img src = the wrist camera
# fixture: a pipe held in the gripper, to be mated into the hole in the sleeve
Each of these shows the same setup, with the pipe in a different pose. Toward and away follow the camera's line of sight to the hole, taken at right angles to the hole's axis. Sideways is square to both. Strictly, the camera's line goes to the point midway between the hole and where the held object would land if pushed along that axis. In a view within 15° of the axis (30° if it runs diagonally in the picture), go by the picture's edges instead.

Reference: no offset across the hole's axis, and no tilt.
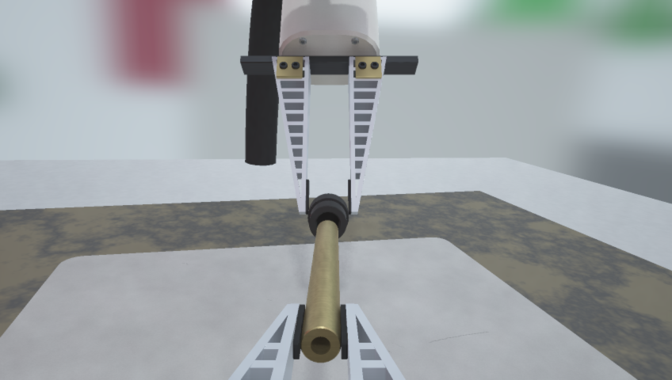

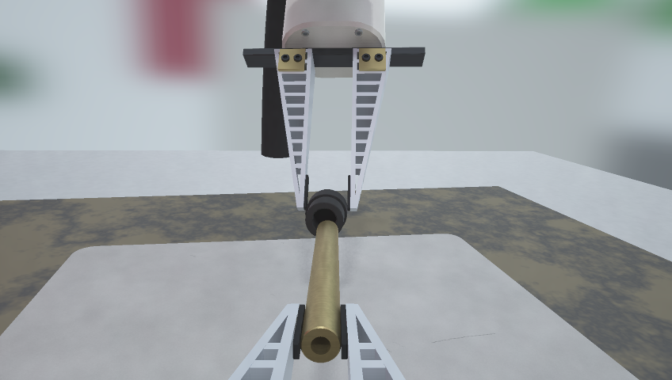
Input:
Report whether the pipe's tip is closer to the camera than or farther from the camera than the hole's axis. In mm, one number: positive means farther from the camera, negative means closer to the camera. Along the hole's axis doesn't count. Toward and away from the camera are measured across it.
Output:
2
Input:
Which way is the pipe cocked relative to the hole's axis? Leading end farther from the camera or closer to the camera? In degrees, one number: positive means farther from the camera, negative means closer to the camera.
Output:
2

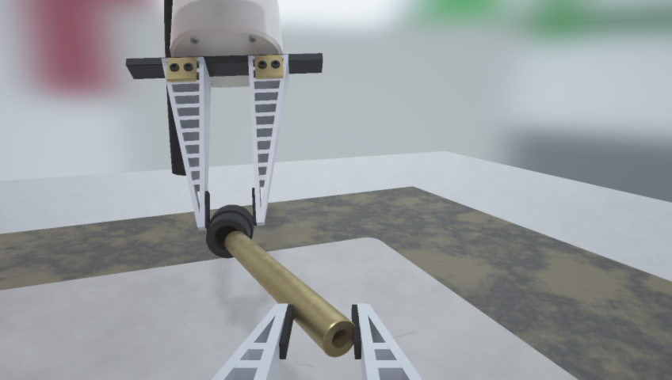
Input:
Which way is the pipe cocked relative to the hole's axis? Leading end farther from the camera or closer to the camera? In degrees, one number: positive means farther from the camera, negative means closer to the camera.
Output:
9

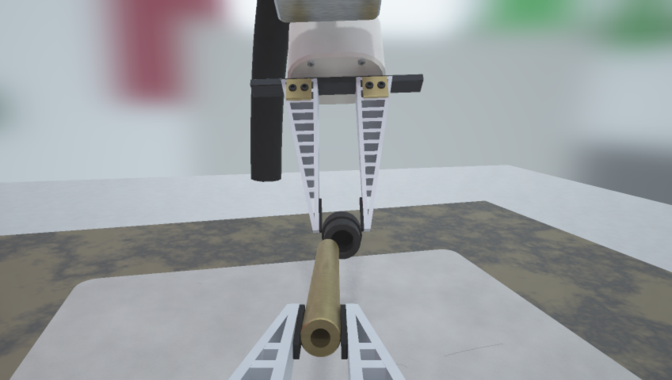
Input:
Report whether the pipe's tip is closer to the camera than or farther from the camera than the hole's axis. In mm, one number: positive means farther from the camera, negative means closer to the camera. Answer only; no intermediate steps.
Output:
-1
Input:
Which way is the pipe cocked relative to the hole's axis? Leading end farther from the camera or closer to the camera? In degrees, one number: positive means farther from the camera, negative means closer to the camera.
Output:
5

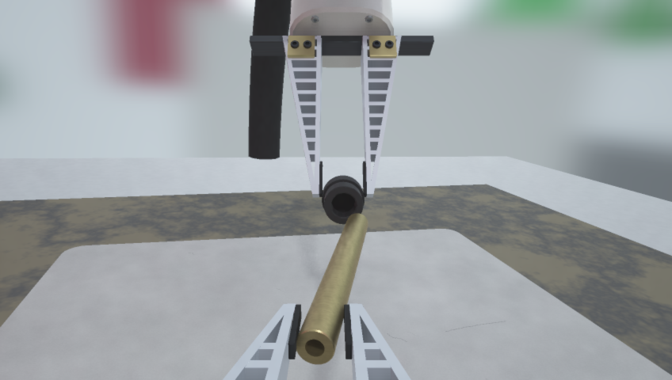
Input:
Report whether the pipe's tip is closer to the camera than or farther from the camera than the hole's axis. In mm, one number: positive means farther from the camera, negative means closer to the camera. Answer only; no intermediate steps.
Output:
9
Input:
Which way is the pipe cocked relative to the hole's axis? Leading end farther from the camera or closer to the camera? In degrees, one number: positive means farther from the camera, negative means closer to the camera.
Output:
-1

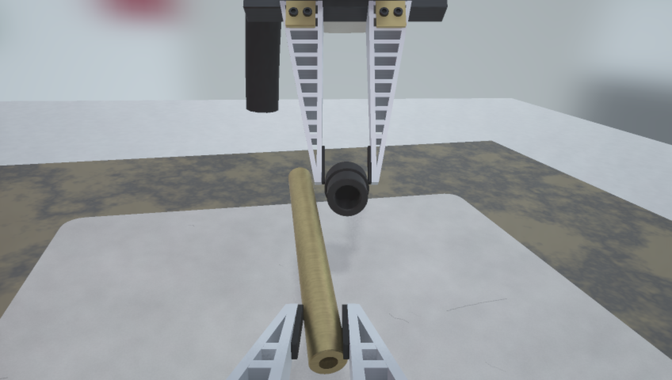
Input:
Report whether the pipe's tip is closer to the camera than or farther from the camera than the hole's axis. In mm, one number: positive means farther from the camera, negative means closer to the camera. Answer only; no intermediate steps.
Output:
-9
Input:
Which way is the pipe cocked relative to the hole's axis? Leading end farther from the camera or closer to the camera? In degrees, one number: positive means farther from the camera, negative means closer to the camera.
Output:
-12
